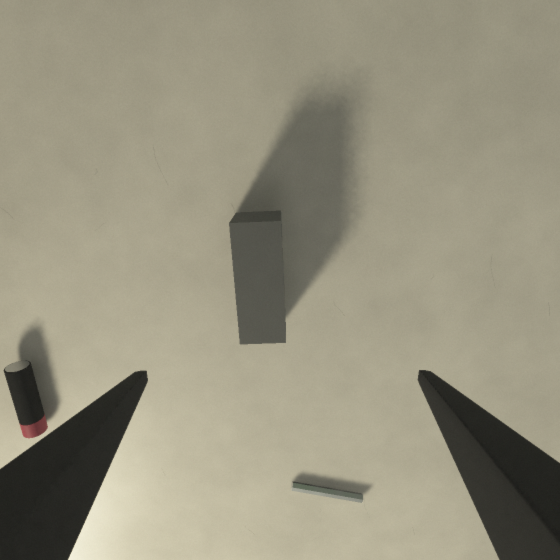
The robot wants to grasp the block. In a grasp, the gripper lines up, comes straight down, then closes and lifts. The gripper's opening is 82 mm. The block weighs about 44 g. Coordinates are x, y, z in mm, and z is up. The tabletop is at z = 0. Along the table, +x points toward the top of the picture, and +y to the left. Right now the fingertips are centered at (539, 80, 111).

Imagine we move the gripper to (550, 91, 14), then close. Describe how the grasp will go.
It's held firmly, and lifts cleanly.

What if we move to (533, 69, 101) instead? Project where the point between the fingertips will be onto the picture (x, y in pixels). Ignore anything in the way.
(314, 373)

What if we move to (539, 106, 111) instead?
(197, 375)

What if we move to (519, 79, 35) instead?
(282, 322)

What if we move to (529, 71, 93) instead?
(306, 370)
